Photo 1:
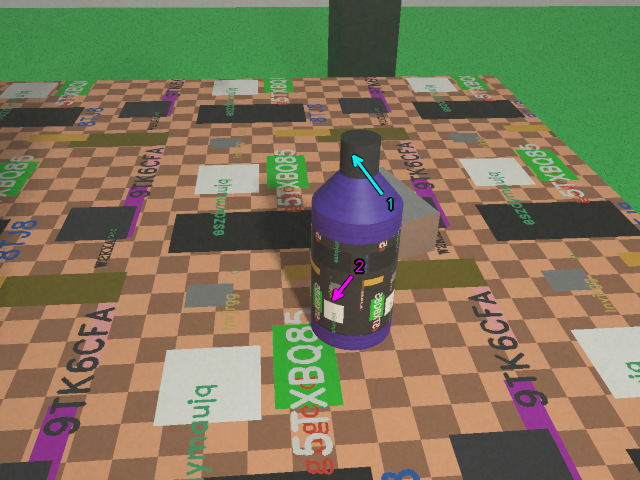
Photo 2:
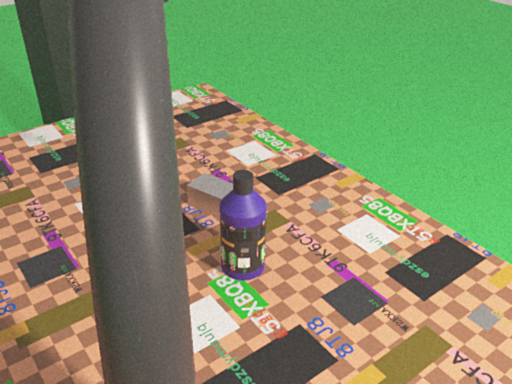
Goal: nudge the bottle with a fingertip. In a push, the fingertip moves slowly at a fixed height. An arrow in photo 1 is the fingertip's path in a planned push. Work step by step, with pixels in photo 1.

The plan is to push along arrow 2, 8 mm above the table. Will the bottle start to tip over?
Center of mass: (354, 255)
Path: (351, 277) to (334, 298)
The push is 8 mm up, and the edge of the base is 34 mm past the center of mass.
Tipping takes table friction over about 4.2, and most tables have less.
Answer: No
